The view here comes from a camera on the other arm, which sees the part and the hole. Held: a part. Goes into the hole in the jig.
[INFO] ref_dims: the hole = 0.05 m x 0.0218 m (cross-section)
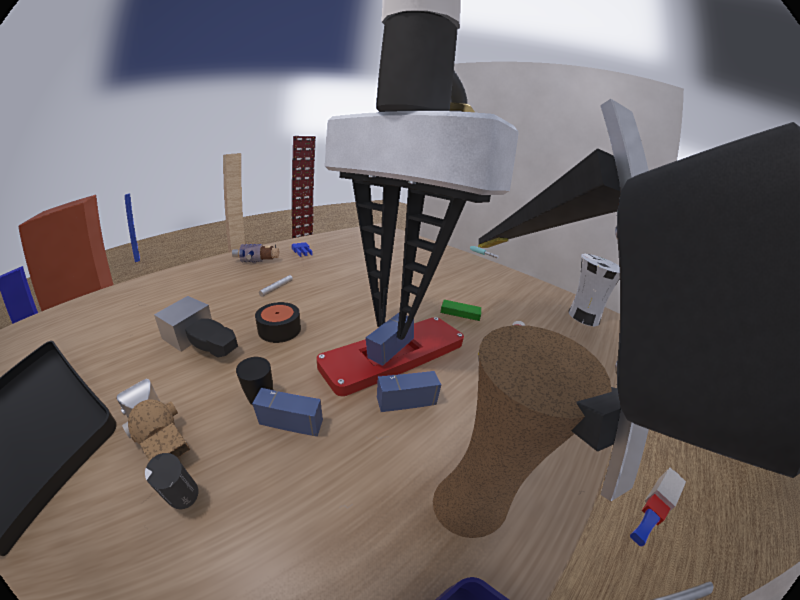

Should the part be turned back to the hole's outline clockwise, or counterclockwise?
clockwise
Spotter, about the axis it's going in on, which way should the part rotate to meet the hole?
Clockwise
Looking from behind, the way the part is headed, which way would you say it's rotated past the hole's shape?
Counterclockwise.
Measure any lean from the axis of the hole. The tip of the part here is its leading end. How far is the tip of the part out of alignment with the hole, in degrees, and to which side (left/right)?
6 degrees, right
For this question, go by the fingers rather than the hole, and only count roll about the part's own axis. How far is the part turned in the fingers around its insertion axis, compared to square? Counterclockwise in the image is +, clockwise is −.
4°
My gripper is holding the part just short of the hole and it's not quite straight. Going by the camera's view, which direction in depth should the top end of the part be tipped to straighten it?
Away from the camera
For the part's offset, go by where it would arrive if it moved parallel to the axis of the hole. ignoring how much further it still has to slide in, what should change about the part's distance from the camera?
make it farther
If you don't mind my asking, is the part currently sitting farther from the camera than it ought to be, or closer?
closer
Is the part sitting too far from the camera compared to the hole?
No
